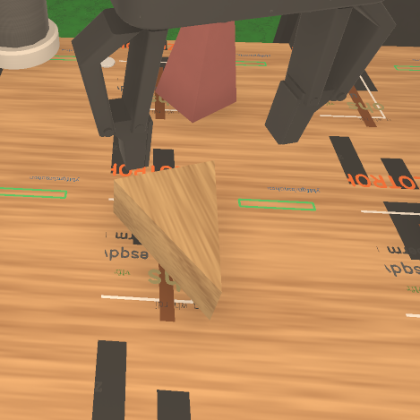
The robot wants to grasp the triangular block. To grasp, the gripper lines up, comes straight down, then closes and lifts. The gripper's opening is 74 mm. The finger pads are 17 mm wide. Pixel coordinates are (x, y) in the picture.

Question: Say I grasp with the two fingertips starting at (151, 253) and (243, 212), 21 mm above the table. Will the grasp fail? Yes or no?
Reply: No
